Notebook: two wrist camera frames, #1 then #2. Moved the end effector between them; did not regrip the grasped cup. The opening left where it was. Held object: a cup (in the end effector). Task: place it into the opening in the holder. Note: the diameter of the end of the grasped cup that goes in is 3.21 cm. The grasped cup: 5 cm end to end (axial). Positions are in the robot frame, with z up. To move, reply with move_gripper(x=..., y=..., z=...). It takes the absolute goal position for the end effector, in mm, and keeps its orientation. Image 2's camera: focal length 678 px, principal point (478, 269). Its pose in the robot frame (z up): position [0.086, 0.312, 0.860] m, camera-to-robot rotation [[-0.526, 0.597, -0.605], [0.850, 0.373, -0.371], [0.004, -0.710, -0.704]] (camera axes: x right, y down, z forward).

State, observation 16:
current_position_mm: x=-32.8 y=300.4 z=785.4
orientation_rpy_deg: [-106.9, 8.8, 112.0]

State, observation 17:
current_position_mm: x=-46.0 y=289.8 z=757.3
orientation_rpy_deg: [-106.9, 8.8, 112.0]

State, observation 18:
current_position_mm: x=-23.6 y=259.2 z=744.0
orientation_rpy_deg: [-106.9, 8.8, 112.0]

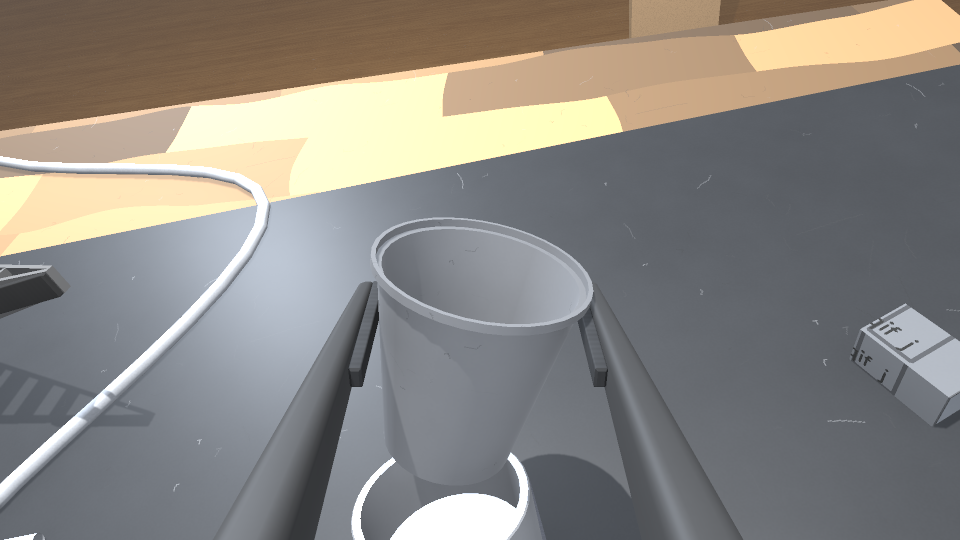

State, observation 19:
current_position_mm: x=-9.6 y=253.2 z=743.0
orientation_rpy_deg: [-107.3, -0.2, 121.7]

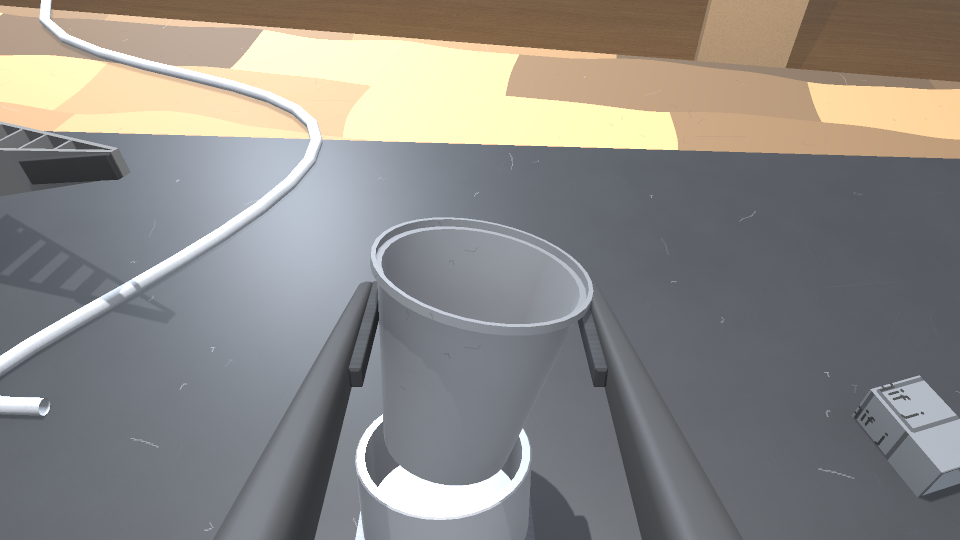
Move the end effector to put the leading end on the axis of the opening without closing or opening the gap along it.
move_gripper(x=-10.9, y=251.1, z=742.3)

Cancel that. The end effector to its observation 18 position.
move_gripper(x=-23.6, y=259.2, z=744.0)
